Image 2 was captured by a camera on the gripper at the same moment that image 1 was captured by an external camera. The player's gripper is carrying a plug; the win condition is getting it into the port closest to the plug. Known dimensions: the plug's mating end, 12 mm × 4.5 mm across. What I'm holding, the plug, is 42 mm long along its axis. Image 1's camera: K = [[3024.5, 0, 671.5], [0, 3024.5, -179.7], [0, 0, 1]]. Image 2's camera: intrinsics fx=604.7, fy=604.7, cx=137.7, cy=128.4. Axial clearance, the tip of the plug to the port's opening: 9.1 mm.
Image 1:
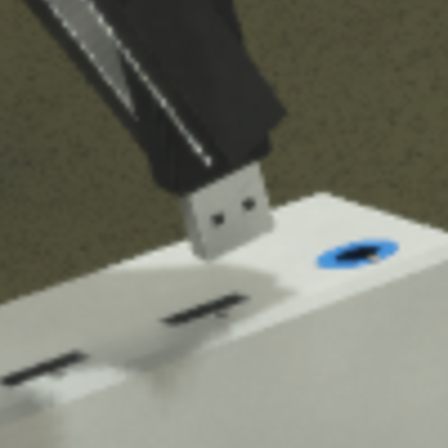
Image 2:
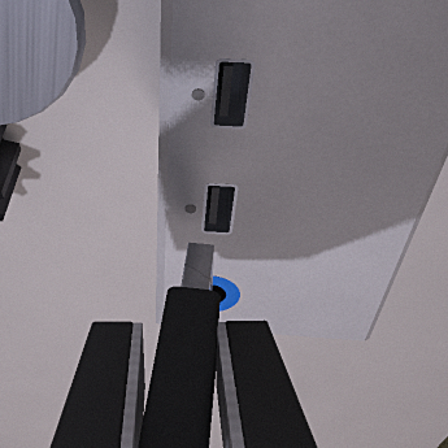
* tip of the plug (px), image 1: [235, 243]
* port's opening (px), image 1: [205, 310]
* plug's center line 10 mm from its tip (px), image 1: [218, 182]
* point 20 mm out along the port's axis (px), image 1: [178, 180]
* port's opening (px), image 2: [219, 209]
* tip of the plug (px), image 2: [200, 267]
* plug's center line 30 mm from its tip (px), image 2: [179, 427]
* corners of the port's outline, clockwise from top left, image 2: [208, 185], [235, 186], [229, 232], [203, 231]
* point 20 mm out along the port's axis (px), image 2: [220, 303]
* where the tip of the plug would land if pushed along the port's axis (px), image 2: [201, 228]
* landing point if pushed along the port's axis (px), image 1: [246, 301]

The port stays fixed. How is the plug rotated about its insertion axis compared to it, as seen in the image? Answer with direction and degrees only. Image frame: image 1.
counterclockwise 2.7 degrees

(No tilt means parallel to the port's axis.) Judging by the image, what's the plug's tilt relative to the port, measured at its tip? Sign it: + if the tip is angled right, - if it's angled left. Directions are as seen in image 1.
3.7°

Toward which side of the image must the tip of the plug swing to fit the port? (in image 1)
Left

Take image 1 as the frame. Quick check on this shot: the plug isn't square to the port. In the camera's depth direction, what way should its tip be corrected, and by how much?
Toward the camera, 7.5°

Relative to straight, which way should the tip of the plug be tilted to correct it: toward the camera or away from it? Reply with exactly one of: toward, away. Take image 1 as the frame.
toward
